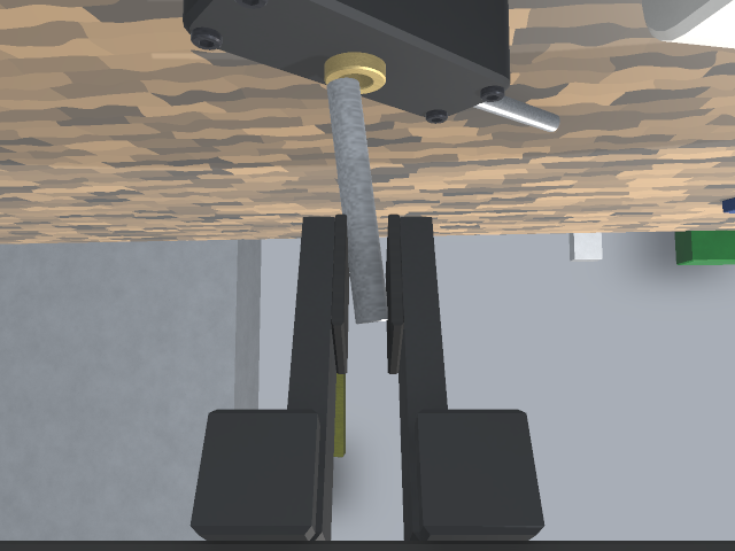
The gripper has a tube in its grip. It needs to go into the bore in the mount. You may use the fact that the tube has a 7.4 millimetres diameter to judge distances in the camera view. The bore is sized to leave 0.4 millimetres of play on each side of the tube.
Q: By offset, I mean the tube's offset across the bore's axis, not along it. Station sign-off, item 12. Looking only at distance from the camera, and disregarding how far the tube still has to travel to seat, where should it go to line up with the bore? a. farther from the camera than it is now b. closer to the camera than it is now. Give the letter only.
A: a

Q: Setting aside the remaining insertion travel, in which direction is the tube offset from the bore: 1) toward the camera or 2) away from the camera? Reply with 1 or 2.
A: 1

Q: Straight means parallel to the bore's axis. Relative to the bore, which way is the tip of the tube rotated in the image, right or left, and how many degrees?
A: Left, 7 degrees

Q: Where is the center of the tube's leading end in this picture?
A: [342, 85]

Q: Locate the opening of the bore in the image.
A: [355, 82]

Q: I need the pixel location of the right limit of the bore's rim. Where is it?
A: [372, 82]

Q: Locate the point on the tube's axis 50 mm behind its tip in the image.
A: [370, 304]

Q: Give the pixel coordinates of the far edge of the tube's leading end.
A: [343, 92]

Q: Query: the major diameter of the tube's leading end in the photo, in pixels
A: 33 px

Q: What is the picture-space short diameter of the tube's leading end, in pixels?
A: 14 px

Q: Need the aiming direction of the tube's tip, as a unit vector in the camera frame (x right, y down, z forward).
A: [-0.12, -0.99, 0.09]

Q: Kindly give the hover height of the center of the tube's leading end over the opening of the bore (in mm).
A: 3 mm

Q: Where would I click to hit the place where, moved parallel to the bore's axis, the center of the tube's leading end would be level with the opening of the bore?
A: [343, 71]

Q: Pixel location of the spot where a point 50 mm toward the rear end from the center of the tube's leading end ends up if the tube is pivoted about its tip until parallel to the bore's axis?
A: [342, 306]
